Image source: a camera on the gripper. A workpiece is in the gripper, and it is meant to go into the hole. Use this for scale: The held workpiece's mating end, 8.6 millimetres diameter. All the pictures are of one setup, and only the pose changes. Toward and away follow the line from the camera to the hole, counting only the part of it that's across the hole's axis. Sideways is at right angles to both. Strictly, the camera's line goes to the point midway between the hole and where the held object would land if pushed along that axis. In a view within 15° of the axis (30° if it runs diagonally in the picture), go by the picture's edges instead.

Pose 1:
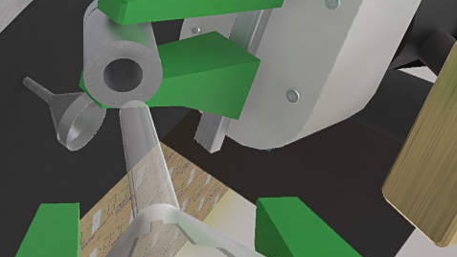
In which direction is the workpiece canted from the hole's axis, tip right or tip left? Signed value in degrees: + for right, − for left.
-3
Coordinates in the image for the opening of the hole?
[122, 75]
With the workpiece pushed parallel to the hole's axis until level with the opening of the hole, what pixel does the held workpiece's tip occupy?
[129, 80]

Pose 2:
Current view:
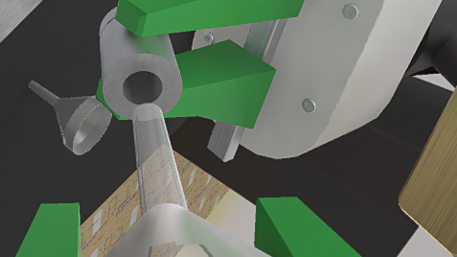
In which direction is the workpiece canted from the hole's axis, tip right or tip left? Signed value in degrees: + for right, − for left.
0
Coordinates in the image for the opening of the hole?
[142, 88]
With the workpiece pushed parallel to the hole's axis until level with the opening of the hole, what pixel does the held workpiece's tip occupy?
[142, 88]

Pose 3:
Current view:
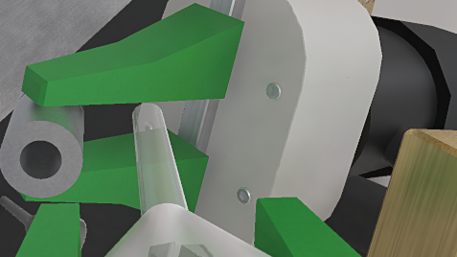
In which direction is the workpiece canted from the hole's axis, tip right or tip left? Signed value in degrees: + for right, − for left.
-1
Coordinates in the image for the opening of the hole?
[40, 159]
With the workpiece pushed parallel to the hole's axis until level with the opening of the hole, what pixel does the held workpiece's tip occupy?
[146, 113]

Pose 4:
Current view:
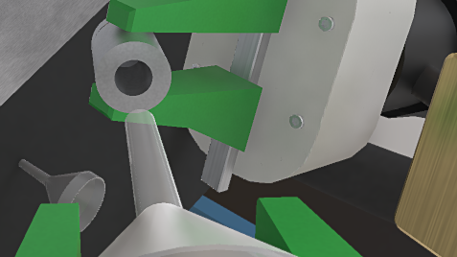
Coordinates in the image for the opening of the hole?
[133, 78]
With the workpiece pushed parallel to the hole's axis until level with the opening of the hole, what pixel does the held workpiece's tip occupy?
[131, 92]

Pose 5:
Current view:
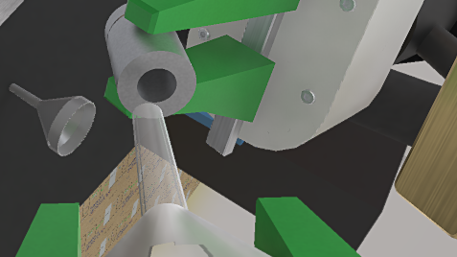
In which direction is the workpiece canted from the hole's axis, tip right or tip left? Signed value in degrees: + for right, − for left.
4
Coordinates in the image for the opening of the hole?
[156, 85]
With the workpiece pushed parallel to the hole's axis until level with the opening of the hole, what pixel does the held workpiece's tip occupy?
[139, 88]

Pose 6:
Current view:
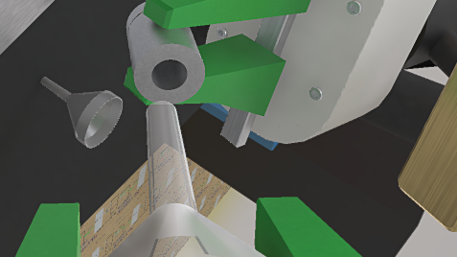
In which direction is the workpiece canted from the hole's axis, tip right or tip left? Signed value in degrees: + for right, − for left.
3
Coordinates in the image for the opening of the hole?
[169, 75]
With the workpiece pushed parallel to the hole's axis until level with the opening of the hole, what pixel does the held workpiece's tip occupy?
[148, 54]

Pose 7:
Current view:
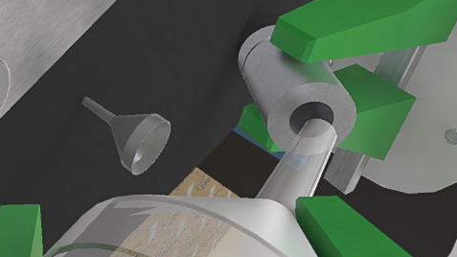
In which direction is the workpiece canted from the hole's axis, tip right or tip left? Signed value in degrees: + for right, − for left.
28
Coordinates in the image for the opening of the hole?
[311, 119]
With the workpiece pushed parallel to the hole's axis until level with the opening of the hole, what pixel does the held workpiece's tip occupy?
[312, 119]

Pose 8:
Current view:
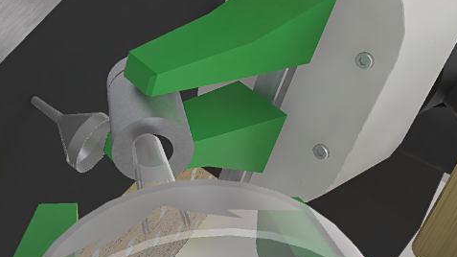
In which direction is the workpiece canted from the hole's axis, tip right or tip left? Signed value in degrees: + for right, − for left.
-2
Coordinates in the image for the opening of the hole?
[152, 150]
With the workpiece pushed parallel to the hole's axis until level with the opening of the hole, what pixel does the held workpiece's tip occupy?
[145, 139]
